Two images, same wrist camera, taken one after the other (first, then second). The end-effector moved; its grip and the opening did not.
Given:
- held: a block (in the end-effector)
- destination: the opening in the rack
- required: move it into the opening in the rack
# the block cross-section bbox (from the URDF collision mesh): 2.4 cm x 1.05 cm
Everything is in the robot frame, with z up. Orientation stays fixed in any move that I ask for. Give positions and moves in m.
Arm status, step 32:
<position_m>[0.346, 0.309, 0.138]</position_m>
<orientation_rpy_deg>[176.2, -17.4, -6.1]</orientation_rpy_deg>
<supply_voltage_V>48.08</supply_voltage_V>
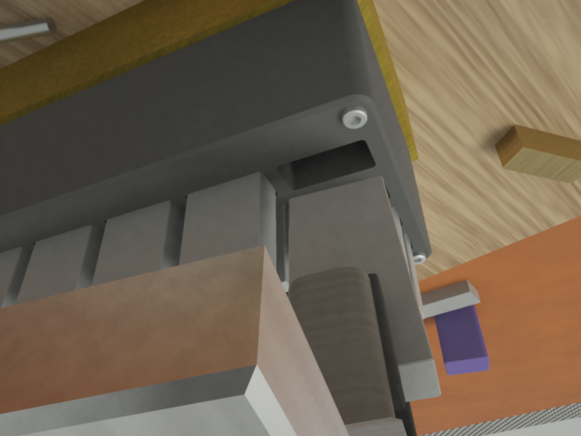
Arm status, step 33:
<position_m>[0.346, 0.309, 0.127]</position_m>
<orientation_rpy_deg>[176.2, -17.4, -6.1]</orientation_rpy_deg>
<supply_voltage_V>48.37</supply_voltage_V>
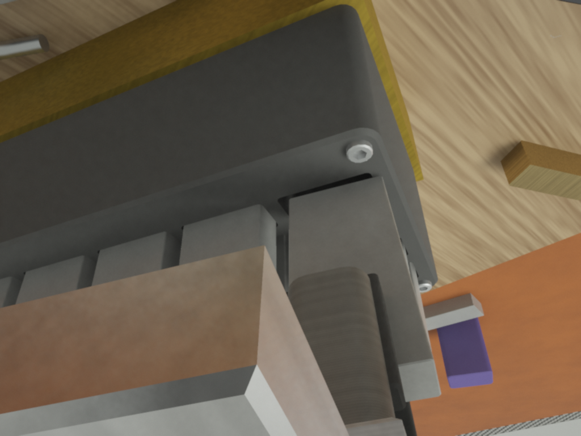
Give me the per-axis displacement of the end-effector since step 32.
[0.000, 0.000, -0.011]
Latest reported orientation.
[176.2, -17.4, -6.1]
